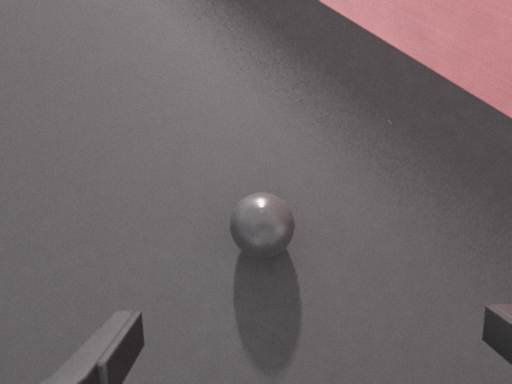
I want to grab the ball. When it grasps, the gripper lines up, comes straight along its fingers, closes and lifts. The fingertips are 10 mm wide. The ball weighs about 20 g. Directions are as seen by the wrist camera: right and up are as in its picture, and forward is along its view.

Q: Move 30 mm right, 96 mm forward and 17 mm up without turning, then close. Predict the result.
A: A finger hits the ball on the way in.
